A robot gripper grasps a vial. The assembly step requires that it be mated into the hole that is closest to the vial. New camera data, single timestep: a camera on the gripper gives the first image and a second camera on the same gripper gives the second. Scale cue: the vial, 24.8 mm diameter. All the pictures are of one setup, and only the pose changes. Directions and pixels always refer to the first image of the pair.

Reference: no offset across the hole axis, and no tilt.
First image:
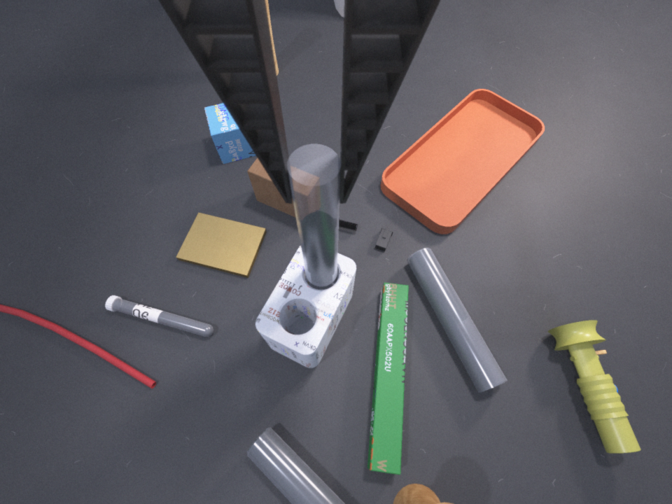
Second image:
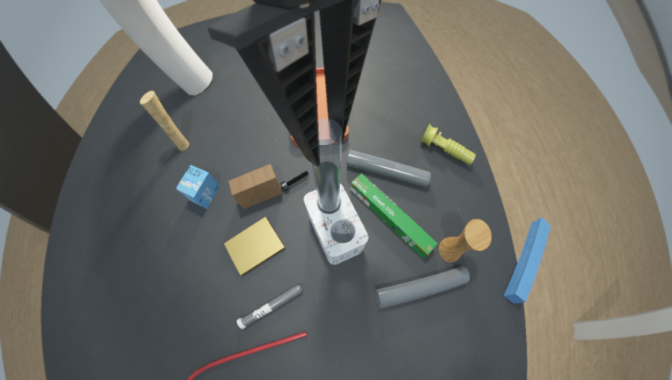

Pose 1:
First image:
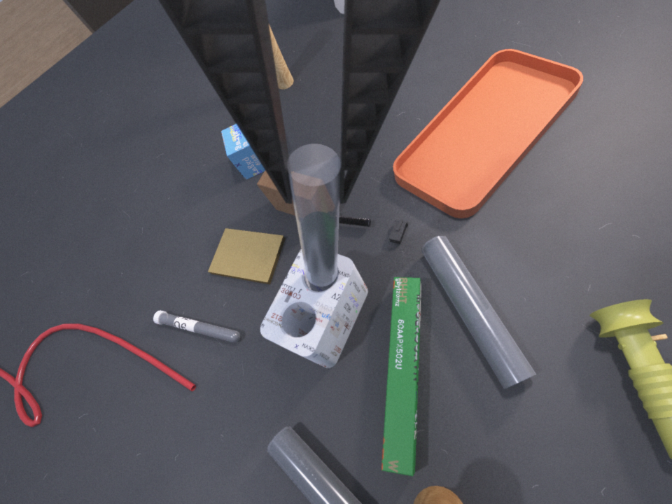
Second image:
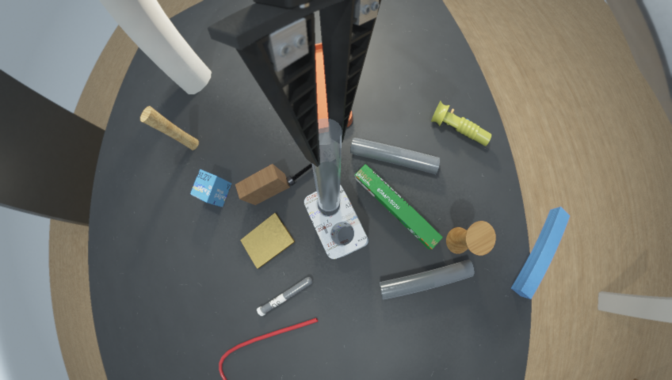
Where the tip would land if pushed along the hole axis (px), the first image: [323, 274]
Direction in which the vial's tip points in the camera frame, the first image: [0.00, 0.43, 0.90]
